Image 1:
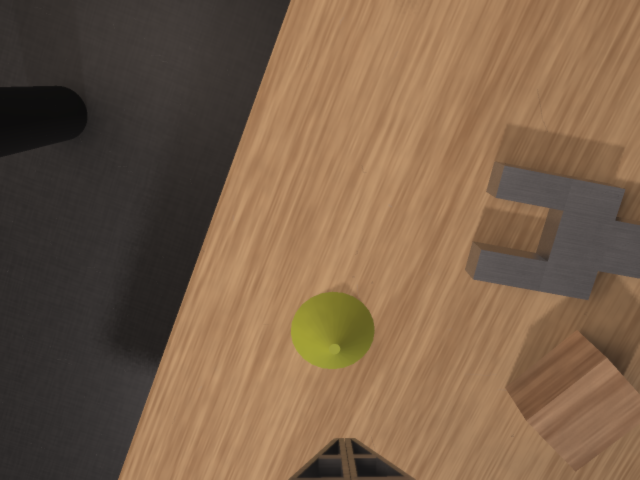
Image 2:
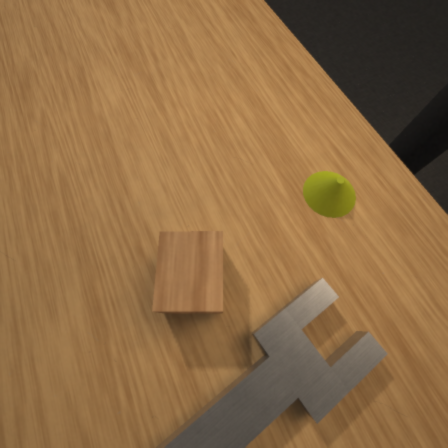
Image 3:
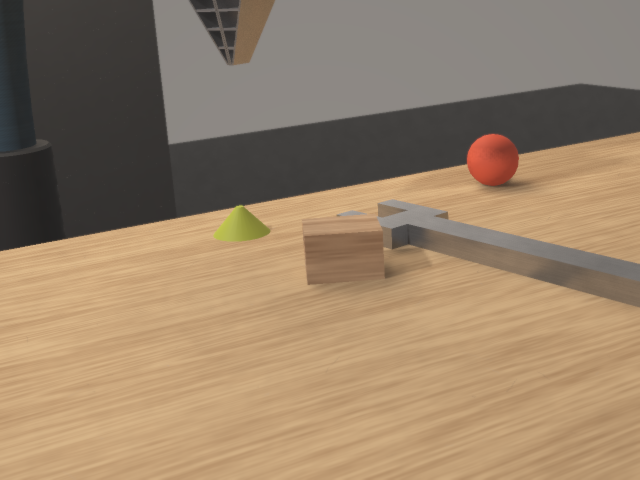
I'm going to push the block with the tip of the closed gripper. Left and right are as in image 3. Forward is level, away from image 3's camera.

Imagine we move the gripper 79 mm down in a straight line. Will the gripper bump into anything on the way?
No
